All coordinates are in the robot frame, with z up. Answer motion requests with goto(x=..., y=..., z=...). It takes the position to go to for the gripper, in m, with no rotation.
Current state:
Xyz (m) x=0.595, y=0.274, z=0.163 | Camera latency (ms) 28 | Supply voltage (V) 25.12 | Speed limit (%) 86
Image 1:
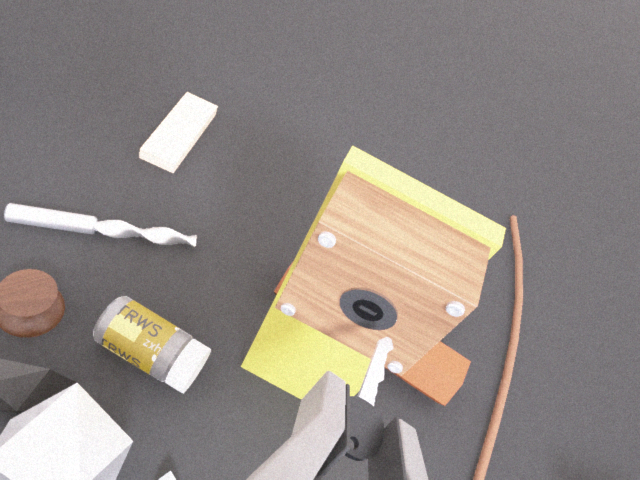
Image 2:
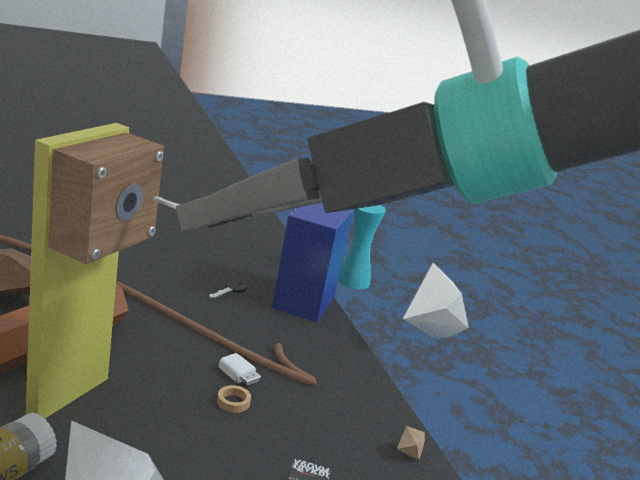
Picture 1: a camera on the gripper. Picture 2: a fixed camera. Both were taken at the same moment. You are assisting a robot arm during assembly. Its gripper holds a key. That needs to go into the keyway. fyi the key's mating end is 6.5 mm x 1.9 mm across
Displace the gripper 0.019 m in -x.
goto(x=0.576, y=0.274, z=0.163)
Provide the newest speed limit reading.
86%
